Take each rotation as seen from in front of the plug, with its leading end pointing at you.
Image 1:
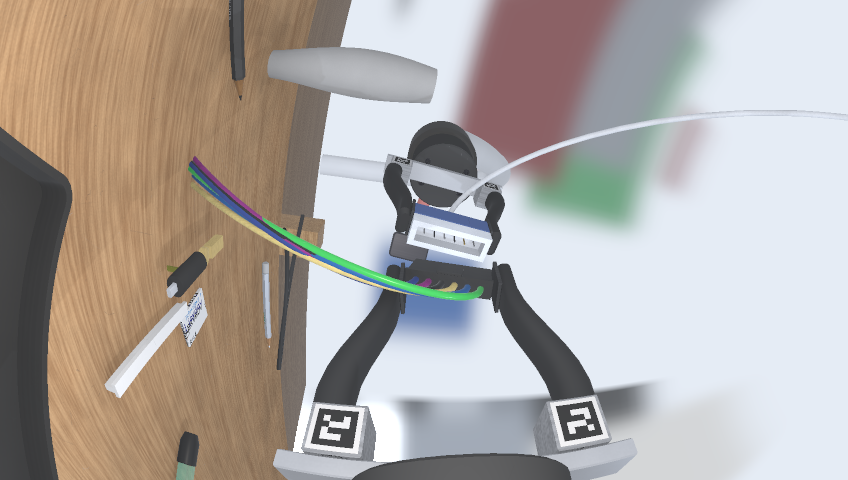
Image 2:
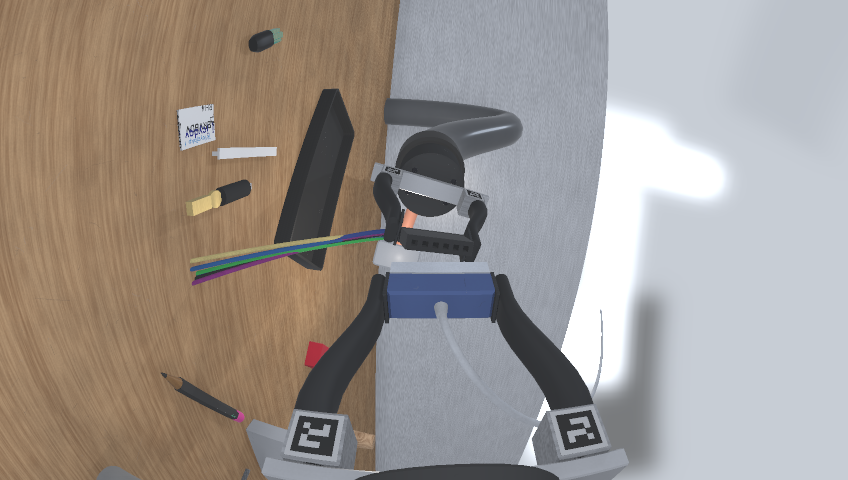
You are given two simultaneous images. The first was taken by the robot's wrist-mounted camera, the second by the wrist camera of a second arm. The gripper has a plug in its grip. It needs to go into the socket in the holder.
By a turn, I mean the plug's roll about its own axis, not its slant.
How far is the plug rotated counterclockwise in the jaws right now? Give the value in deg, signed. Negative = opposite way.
6.5
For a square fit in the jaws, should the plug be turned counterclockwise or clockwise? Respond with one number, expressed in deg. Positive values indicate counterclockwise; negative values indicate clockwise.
-6.5
